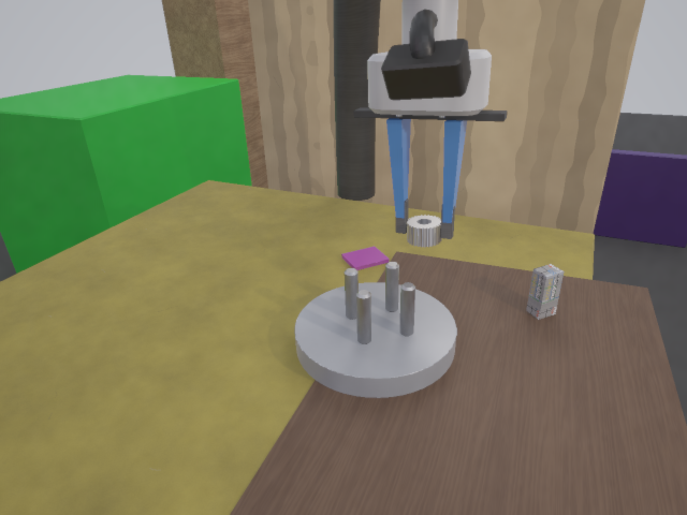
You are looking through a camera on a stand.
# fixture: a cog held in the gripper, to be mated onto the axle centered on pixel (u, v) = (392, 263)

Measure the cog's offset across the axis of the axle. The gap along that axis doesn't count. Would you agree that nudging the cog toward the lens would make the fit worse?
No

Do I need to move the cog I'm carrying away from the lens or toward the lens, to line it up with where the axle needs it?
I need to move it toward the lens.

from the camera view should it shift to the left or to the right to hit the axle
to the left

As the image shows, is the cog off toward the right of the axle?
Yes
